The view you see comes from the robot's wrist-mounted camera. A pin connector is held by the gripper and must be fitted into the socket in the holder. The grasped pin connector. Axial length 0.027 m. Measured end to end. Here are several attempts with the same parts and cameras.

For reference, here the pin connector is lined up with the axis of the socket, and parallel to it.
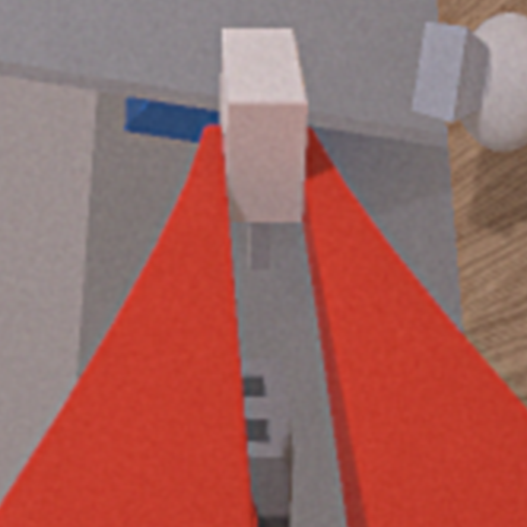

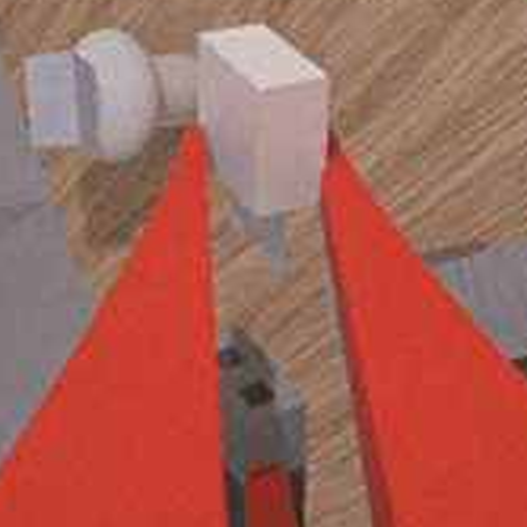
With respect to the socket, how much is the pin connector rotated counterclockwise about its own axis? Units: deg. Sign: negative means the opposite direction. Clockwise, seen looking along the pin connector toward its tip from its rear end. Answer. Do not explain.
-6

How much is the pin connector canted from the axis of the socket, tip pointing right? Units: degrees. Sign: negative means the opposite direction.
-2

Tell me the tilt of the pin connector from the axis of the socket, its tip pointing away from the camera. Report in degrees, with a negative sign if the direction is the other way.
-3

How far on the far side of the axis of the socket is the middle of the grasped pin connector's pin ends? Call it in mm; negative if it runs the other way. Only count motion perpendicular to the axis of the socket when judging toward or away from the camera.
-3.2

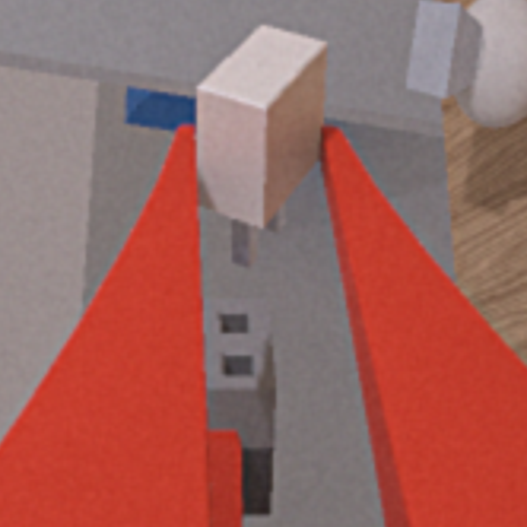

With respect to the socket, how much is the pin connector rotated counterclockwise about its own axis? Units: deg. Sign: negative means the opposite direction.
-30

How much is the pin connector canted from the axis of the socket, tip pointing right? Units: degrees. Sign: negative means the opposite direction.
0

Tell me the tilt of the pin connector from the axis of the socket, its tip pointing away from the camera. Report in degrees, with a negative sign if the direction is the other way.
0

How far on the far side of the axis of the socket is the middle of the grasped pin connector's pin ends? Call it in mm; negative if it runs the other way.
-6.4

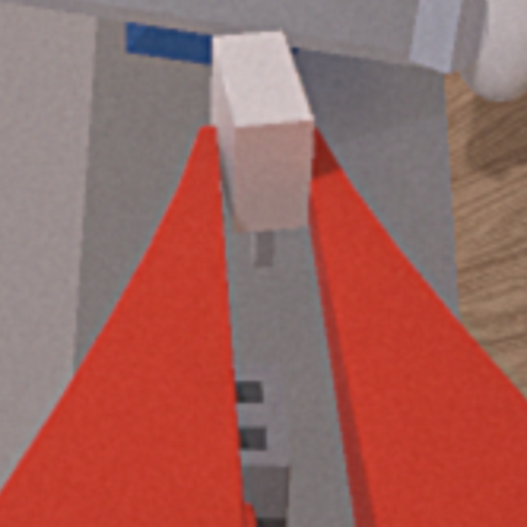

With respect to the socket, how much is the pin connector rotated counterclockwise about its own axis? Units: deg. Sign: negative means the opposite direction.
7

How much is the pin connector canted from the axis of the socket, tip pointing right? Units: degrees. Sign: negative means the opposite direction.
0

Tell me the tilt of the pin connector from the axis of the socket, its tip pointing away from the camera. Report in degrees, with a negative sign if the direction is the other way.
4

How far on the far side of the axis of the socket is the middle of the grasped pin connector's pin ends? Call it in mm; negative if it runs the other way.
-0.3

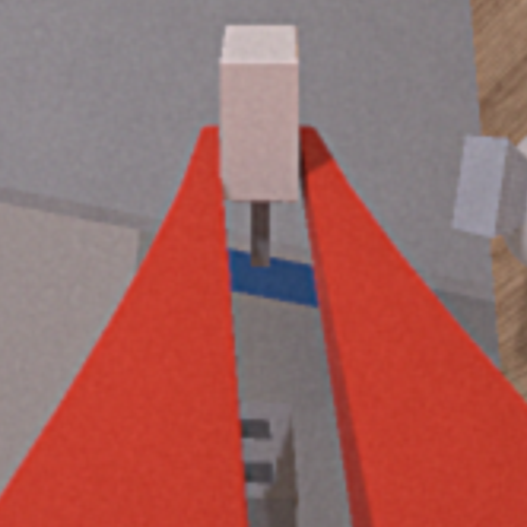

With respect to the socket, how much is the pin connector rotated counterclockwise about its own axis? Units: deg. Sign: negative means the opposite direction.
-2

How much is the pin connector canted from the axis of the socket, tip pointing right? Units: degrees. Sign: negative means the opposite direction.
1

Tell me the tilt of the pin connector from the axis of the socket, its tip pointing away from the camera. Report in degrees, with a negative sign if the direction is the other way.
-8

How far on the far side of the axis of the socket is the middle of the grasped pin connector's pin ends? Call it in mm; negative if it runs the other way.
3.2

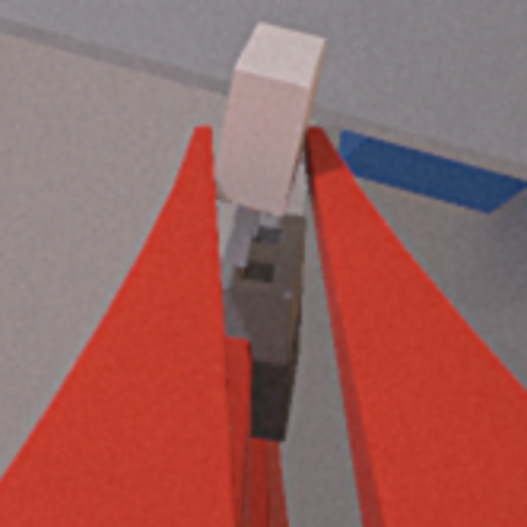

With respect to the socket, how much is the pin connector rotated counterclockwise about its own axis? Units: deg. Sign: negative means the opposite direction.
-2

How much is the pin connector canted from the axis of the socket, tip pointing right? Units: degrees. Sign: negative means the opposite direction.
-9

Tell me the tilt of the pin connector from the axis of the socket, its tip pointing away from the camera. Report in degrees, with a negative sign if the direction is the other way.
-7

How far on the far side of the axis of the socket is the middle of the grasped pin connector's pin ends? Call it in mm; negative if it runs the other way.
-5.7
